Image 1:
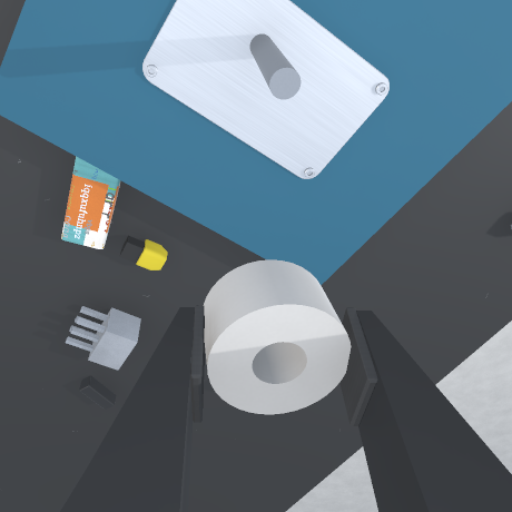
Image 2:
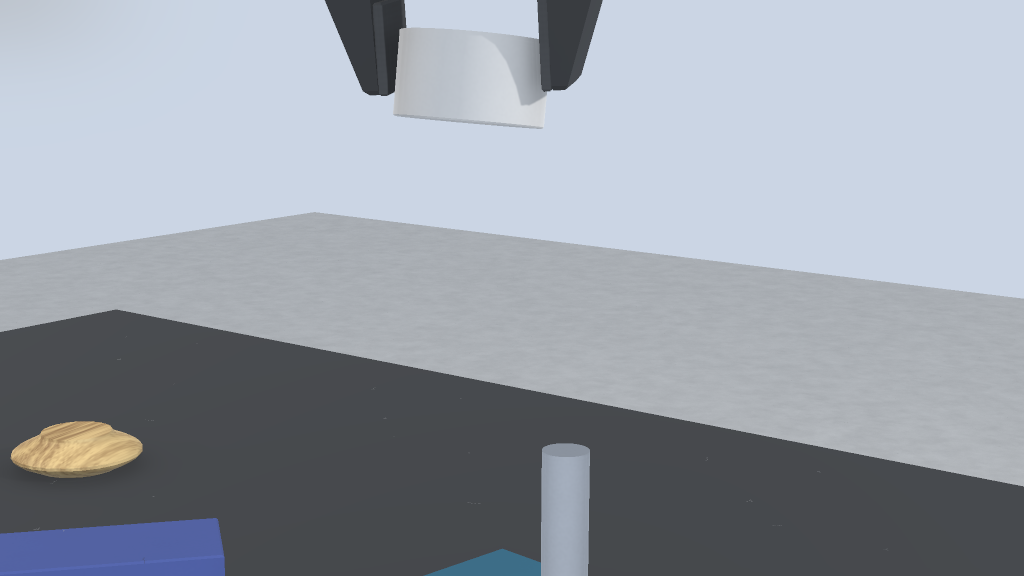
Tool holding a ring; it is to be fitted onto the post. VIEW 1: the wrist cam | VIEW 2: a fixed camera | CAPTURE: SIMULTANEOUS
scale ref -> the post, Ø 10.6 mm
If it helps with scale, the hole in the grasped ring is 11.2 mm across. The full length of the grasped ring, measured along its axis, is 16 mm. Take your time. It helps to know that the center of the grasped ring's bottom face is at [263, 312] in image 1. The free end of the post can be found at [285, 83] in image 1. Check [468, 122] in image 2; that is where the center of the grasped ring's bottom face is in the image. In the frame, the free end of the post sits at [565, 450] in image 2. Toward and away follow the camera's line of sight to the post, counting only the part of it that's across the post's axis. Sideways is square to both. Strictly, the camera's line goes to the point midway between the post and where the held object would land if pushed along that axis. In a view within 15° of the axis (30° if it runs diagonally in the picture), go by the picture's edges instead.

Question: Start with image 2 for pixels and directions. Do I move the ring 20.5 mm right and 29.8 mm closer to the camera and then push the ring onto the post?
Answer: No. That move goes the wrong way. Swing the ring's tail end 4.7 degrees left and 5.5 degrees closer to the camera, pivoting on its leading end. Shift the ring 20.5 mm right and 29.8 mm farther from the camera. Then slide it straight on.
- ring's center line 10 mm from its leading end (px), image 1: [272, 341]
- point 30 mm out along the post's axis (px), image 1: [303, 112]
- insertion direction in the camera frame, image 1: [-0.01, -0.55, 0.84]
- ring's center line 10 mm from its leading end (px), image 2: [472, 70]
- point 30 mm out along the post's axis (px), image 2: [567, 317]
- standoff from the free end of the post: 74.5 mm
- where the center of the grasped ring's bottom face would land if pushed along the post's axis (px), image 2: [468, 492]
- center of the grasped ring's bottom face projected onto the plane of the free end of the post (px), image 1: [239, 173]
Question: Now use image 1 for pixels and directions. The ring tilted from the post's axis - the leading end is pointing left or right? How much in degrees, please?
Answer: 5.6 degrees left
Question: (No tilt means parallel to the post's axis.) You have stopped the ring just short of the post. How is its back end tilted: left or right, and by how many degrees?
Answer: Right, 5.6°
